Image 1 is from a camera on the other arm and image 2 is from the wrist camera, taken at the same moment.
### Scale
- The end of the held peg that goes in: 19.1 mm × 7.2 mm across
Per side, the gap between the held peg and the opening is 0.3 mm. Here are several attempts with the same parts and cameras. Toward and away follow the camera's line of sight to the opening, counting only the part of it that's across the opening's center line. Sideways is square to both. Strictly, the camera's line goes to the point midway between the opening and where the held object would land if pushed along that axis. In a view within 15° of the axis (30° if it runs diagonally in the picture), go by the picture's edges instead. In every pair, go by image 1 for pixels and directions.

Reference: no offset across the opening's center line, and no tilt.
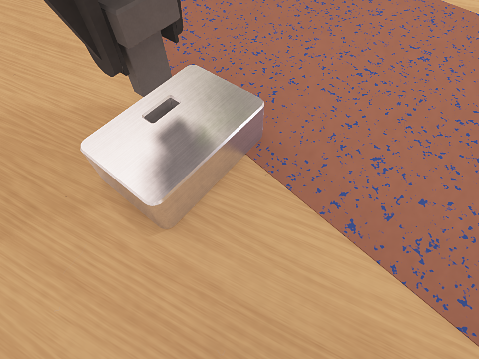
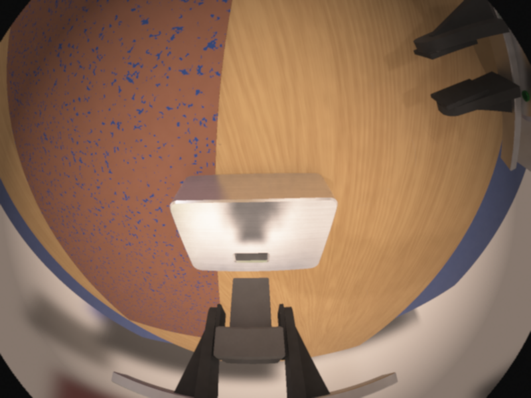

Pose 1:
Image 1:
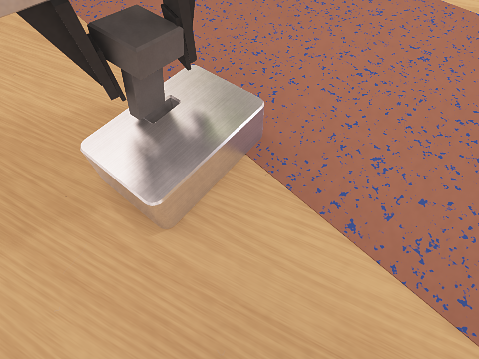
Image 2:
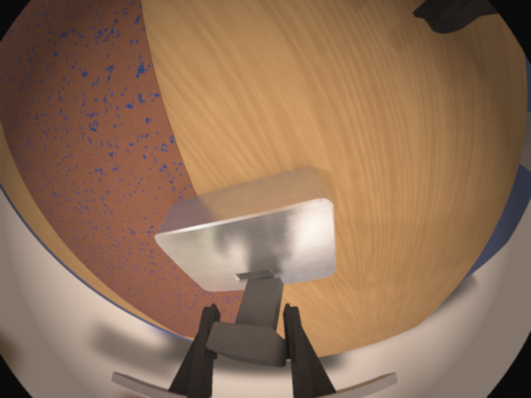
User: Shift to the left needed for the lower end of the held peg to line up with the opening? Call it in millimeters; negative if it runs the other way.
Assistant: -6.7
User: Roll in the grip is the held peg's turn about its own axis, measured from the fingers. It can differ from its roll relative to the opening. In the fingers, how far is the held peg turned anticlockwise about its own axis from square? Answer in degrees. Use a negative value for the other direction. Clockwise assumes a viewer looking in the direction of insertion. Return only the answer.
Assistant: 22
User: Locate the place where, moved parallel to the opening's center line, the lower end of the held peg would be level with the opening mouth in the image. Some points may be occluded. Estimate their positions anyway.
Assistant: x=149, y=111
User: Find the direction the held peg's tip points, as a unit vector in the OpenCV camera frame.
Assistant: [-0.14, 0.59, 0.80]
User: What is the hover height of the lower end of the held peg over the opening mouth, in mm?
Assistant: 1.6

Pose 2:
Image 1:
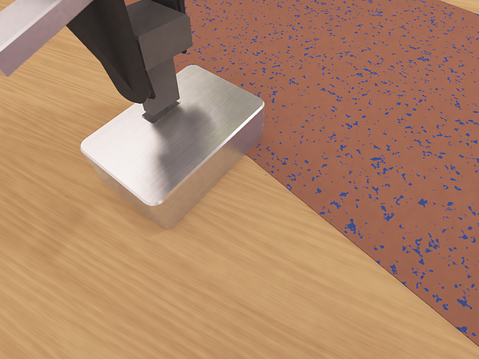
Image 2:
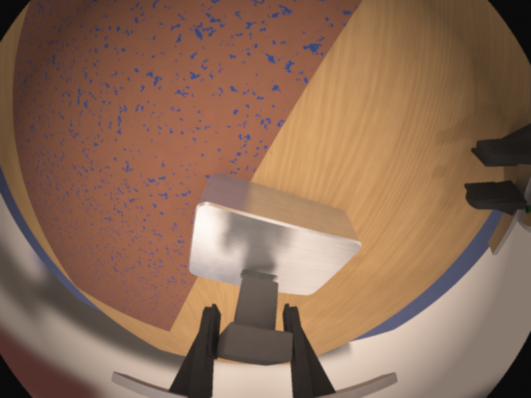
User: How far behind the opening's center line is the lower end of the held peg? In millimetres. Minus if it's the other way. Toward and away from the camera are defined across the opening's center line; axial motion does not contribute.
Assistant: -2.0
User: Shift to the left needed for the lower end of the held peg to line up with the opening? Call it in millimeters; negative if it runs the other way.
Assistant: 1.1
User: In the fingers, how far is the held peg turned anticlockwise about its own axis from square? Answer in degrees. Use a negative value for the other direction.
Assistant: -19
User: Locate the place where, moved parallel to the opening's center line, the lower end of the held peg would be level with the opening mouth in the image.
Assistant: x=164, y=110
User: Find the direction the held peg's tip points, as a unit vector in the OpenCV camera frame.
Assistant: [-0.02, 0.62, 0.79]
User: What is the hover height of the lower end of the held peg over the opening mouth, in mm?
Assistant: 3.8

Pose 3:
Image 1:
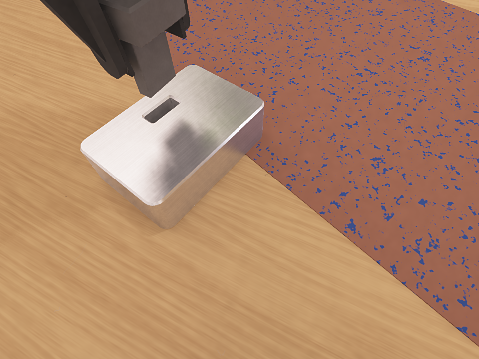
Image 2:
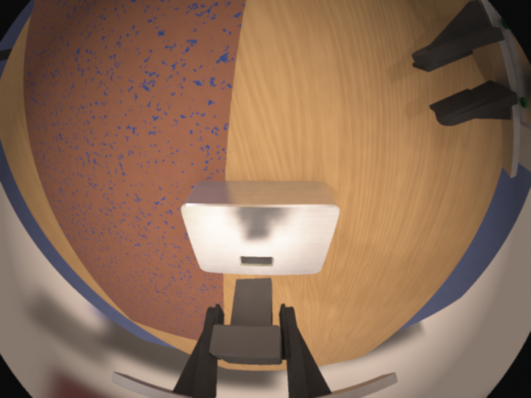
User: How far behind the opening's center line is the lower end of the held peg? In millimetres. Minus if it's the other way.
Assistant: -2.9
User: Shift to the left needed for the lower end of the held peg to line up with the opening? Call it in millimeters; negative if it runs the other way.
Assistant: 2.1
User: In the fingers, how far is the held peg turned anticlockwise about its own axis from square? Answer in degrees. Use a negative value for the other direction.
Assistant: 7
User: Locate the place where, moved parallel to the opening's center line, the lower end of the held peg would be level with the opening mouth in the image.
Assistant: x=166, y=111
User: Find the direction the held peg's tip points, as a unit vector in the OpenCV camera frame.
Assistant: [0.02, 0.55, 0.84]
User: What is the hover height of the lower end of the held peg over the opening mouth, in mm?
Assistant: 17.0
